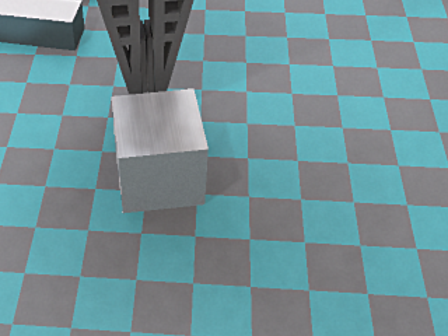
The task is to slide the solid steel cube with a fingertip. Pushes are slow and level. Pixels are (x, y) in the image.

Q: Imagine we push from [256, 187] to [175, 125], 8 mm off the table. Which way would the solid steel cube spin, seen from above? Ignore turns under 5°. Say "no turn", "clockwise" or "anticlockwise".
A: anticlockwise
